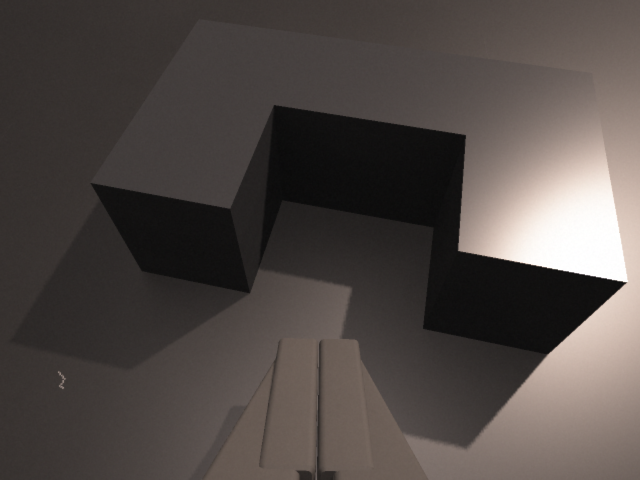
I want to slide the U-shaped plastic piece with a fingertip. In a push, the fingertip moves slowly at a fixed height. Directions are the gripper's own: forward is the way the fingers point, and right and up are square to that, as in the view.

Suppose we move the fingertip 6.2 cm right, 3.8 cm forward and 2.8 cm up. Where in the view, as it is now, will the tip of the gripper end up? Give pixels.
(558, 194)

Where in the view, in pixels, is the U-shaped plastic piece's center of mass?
(363, 163)

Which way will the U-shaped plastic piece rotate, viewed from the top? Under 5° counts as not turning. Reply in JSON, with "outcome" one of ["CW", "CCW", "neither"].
{"outcome": "CCW"}

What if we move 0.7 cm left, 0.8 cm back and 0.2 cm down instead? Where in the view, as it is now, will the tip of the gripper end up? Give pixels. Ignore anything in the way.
(278, 398)
